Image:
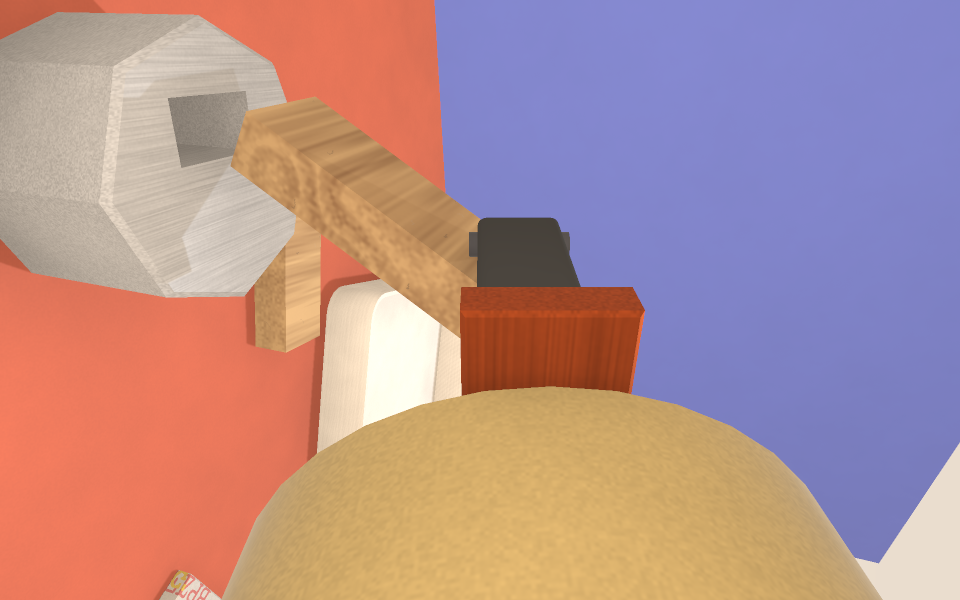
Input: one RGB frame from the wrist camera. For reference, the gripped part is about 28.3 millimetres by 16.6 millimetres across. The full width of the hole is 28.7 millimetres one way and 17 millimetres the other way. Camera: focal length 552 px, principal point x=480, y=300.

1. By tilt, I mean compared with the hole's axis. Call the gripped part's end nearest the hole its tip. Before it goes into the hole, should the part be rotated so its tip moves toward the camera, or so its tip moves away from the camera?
It should be rotated so its tip moves away from the camera.
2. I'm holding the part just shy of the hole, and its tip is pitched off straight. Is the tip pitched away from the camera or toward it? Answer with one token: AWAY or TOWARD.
TOWARD
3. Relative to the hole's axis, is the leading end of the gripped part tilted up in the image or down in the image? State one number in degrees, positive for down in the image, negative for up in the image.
-30
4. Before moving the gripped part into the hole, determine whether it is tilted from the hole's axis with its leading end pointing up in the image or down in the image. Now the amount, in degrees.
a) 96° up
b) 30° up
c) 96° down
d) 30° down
b
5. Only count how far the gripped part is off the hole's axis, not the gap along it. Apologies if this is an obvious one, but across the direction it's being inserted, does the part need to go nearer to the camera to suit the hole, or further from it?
nearer
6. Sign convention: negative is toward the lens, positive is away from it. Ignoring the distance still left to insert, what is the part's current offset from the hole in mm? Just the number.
4.4
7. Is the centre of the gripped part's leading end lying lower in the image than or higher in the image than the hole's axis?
higher
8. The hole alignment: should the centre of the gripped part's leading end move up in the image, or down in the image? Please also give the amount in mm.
down, 0.6 mm
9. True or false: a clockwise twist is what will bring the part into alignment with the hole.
True
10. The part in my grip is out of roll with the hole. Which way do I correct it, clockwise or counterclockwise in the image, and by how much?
Clockwise, by 4°.
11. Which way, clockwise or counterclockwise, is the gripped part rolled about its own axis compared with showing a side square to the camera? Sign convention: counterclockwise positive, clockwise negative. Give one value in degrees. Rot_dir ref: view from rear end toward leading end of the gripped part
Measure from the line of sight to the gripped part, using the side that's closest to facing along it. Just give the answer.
32
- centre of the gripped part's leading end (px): x=274, y=129
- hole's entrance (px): x=215, y=127
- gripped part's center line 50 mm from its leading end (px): x=420, y=238
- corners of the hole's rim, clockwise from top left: x=167, y=98, x=245, y=90, x=254, y=150, x=181, y=167
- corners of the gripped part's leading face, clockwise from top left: x=246, y=111, x=315, y=96, x=297, y=144, x=230, y=166
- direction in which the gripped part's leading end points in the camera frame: [-0.80, -0.60, 0.03]
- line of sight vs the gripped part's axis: 63°
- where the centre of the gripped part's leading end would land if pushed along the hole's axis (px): x=226, y=125
